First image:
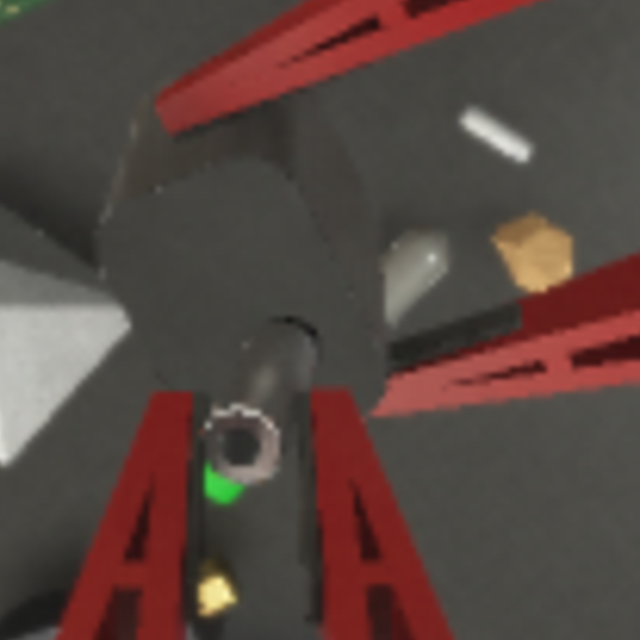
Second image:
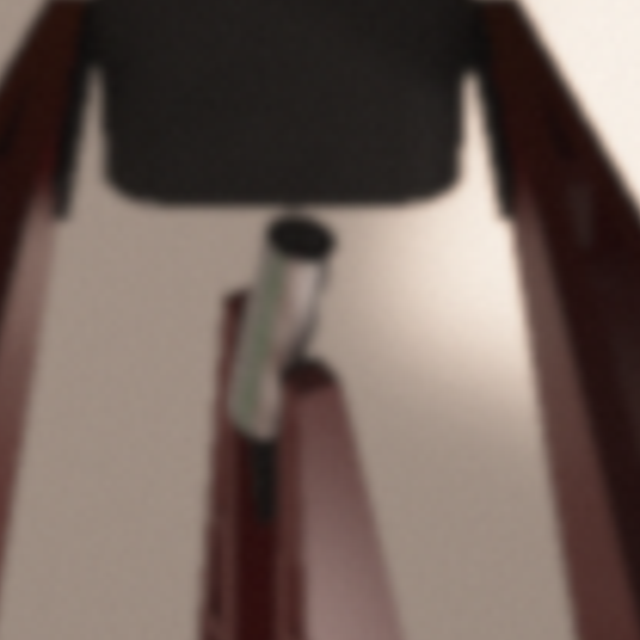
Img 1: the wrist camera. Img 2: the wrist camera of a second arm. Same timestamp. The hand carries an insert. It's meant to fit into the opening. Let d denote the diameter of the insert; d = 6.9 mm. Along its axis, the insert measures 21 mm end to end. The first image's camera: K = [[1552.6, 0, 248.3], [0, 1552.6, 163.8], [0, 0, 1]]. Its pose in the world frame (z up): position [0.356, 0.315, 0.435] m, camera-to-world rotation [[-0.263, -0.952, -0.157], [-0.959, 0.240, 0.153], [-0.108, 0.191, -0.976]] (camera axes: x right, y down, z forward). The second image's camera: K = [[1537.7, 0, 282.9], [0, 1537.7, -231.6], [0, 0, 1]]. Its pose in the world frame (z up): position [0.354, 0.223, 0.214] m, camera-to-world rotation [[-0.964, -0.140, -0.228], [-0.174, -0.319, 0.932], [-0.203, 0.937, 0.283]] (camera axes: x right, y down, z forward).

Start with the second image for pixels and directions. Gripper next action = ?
Tilt the insert's rear end 10° right and 3° closer to the camera, pivoting on its tip. Move the insert 3.6 mm right and 1.7 mm farther from the camera. Then guide it straight in.
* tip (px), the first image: x=281, y=354
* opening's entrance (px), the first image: x=285, y=349
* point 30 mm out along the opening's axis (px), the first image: x=274, y=527
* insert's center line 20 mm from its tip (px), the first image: x=241, y=443
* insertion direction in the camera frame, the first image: [0.05, -0.38, 0.92]
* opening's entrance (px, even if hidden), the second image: x=341, y=151
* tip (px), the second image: x=300, y=237
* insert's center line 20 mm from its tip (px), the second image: x=263, y=403
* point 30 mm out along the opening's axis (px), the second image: x=337, y=420
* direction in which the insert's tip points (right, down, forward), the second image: [0.17, -0.91, -0.38]
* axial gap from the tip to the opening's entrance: 8.1 mm
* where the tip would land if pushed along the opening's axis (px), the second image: x=301, y=161
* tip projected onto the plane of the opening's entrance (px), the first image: x=283, y=314

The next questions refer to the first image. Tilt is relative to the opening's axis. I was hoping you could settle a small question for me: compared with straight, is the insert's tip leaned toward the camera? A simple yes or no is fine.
No

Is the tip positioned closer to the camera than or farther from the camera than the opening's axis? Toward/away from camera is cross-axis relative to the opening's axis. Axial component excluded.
closer

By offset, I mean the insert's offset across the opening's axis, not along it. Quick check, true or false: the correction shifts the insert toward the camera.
False

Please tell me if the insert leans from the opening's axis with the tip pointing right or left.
right

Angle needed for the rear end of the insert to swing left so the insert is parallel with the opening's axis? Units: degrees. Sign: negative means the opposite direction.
-8
